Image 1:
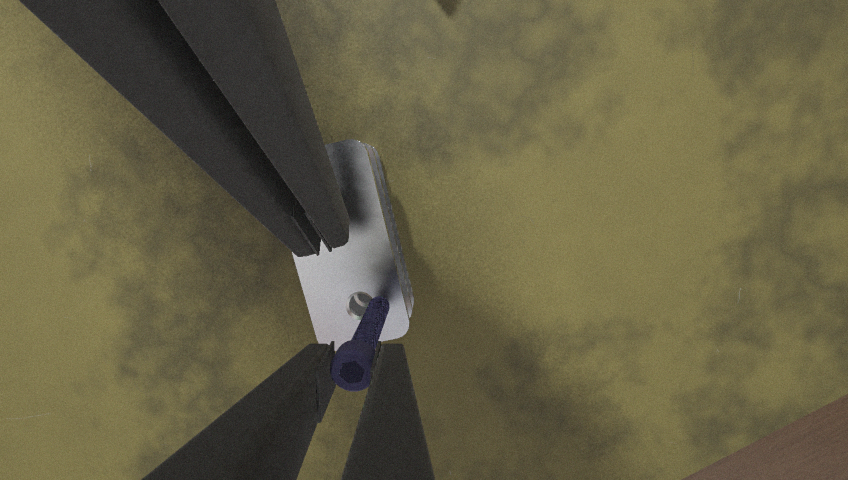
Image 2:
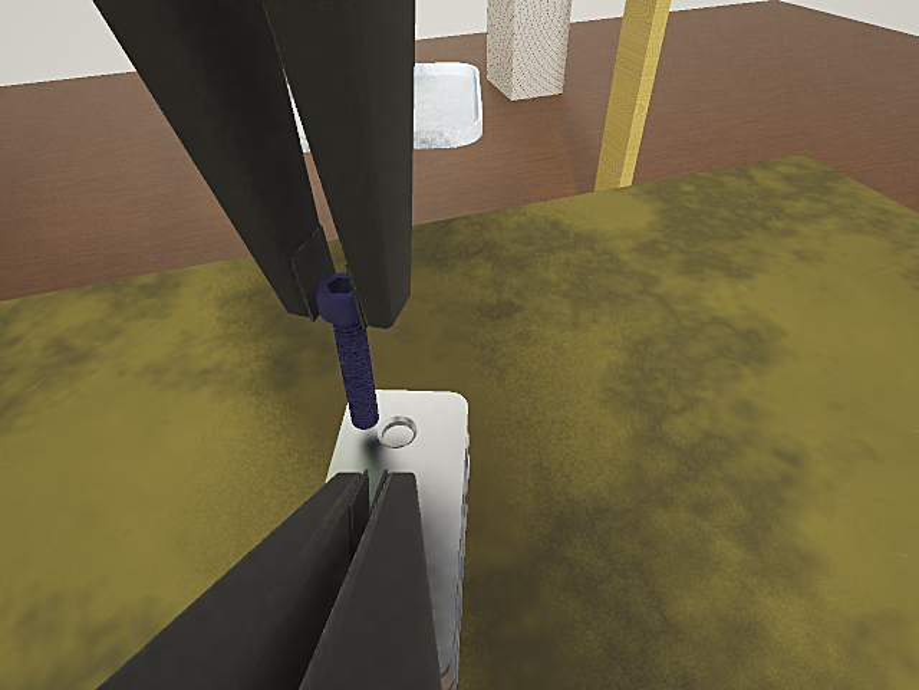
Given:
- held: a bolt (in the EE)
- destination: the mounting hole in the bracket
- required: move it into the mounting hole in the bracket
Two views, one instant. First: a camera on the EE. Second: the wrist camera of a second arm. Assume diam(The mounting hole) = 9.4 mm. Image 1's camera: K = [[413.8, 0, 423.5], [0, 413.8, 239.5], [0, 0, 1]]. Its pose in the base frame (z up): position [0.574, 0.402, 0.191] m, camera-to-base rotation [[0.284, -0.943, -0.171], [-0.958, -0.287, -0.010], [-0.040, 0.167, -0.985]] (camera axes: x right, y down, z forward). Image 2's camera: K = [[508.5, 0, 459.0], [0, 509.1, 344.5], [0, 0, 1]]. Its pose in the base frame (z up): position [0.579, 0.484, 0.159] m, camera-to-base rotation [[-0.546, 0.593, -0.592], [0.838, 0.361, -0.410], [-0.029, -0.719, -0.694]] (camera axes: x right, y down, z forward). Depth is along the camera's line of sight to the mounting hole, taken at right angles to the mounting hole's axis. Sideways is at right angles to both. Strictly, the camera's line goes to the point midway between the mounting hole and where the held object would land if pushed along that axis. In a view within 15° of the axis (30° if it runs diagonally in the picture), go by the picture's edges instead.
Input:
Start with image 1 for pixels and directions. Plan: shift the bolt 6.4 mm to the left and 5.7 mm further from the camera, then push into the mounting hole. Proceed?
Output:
No. Swing the bolt's tail end 3.7° nearer to the camera, pivoting on its leading end. Then make that move, and slide it straight in.
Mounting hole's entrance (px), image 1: [360, 305]
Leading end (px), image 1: [379, 305]
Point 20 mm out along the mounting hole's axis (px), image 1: [349, 325]
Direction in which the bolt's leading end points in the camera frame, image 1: [0.06, -0.23, 0.97]
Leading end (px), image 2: [365, 419]
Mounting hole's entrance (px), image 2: [397, 431]
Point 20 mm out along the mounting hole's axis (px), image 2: [388, 386]
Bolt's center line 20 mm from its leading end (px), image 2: [356, 368]
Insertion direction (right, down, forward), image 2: [0.03, 0.72, 0.69]
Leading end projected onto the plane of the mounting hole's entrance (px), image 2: [368, 431]
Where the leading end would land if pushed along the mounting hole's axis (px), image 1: [381, 301]
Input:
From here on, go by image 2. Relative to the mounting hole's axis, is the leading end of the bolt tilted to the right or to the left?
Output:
Left
